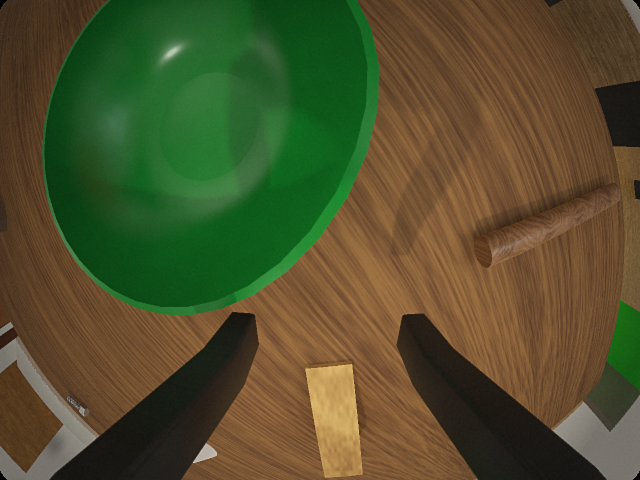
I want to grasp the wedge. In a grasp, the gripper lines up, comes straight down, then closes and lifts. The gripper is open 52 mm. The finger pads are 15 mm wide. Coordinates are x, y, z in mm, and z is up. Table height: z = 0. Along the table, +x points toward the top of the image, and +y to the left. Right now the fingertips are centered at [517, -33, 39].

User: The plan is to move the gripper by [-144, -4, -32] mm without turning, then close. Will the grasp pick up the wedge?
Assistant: Yes.

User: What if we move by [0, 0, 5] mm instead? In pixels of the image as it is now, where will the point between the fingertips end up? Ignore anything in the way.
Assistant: [329, 341]

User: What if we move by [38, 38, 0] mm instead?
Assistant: [211, 229]

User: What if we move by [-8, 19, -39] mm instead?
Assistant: [288, 301]

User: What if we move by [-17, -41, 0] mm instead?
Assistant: [426, 360]
